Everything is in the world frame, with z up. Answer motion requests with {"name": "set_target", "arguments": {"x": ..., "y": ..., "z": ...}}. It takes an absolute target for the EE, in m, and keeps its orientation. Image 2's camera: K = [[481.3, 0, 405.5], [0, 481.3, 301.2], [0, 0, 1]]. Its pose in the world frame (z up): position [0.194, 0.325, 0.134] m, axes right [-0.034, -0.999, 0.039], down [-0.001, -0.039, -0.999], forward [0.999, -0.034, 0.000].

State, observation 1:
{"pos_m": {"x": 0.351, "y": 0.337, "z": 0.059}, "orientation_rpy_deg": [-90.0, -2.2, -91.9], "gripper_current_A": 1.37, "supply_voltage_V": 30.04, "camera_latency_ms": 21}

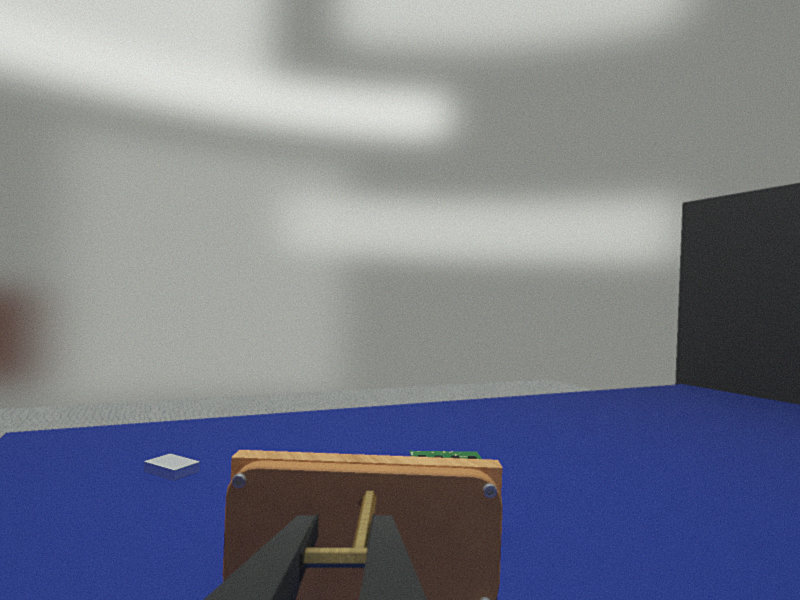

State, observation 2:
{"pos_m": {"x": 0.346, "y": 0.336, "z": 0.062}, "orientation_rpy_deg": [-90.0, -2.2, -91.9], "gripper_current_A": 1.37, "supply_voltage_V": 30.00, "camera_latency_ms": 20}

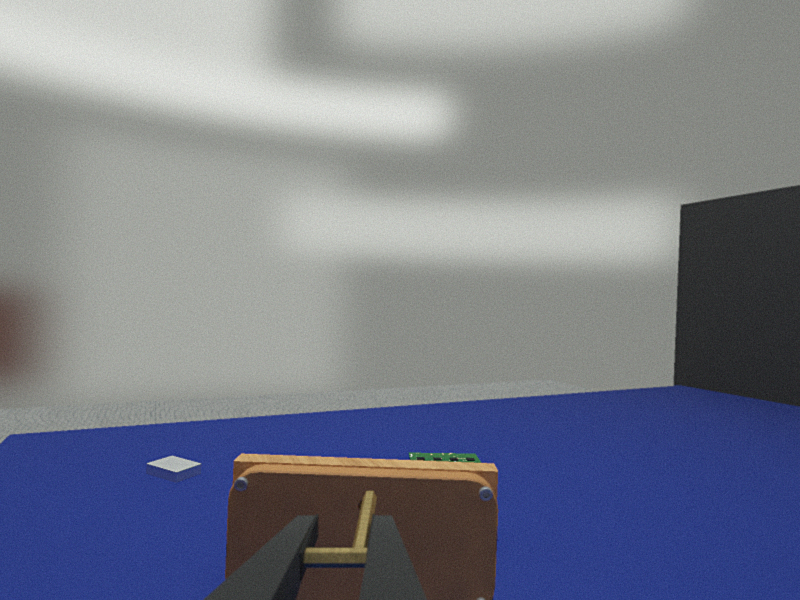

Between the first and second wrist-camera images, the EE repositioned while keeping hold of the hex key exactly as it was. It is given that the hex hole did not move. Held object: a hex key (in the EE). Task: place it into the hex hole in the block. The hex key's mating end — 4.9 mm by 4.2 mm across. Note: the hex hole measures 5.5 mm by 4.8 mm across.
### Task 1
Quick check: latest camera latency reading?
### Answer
20 ms
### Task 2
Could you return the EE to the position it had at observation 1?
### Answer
{"name": "set_target", "arguments": {"x": 0.351, "y": 0.337, "z": 0.059}}
